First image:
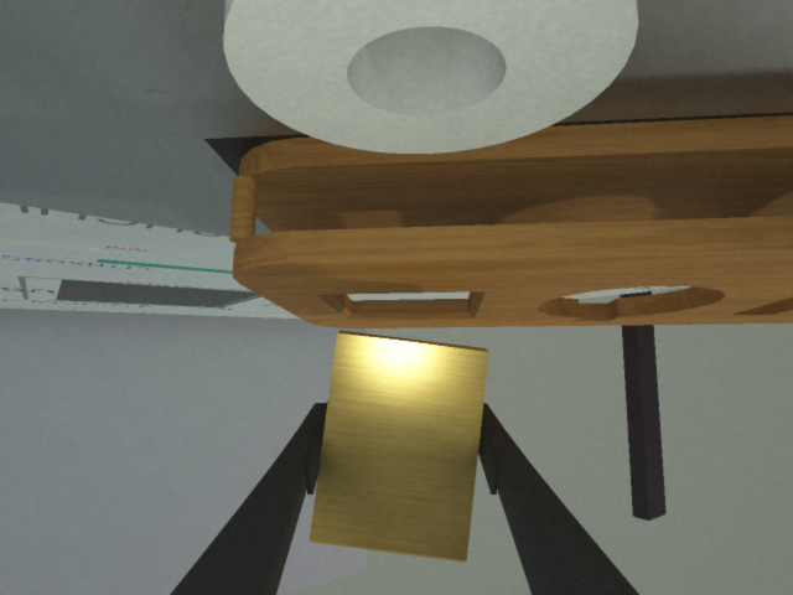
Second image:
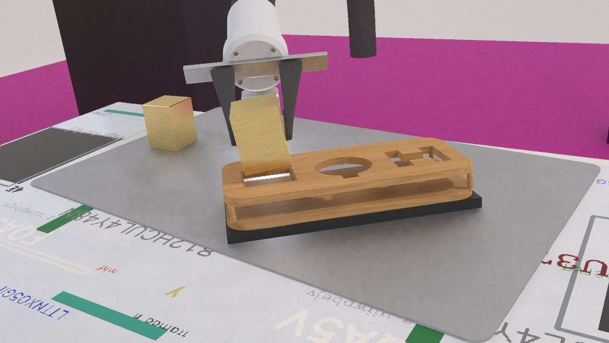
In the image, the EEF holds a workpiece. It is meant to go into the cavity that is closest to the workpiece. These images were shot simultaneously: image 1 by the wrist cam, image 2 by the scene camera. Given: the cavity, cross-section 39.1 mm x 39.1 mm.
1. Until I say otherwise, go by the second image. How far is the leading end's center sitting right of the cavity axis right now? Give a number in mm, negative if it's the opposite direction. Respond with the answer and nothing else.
1.6

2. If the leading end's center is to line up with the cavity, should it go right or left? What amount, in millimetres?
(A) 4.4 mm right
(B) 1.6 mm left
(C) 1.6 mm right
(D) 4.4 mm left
B

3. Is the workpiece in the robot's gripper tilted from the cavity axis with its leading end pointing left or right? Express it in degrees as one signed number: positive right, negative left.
7

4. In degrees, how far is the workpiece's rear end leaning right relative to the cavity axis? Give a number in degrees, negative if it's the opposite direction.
-7

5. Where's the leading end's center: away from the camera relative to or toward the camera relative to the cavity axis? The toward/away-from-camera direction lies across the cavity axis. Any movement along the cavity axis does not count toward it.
Away

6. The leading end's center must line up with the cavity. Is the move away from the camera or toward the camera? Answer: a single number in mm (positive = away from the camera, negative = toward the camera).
-4.7

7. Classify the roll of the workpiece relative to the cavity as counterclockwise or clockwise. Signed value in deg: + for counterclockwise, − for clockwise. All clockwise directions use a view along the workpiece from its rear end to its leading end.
-5

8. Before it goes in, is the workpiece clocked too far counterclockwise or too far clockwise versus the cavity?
clockwise

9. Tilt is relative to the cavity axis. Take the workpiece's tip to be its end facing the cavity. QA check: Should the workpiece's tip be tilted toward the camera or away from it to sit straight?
The tip should be tilted 6° toward the camera.

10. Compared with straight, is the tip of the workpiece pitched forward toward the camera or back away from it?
The tip is pitched back away from the camera.

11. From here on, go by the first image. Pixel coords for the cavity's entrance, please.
[405, 308]

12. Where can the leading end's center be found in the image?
[411, 339]

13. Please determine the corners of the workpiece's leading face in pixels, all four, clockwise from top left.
[340, 330], [485, 348], [466, 347], [354, 333]

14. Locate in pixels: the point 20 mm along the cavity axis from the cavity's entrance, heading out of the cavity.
[406, 376]

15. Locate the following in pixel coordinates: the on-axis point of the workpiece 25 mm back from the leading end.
[400, 429]

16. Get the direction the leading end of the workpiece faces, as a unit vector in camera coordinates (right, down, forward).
[0.12, -0.99, 0.09]

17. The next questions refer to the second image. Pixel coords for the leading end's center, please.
[268, 162]

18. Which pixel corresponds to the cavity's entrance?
[267, 175]

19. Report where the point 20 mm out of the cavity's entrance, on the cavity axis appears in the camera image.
[264, 152]

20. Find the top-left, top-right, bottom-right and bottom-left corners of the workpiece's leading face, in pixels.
[246, 158], [288, 149], [290, 166], [246, 176]

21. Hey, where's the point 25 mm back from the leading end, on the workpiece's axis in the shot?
[260, 134]

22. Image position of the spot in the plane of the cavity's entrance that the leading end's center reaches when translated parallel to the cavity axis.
[269, 173]

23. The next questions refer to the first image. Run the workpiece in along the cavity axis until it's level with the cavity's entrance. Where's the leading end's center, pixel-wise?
[411, 305]
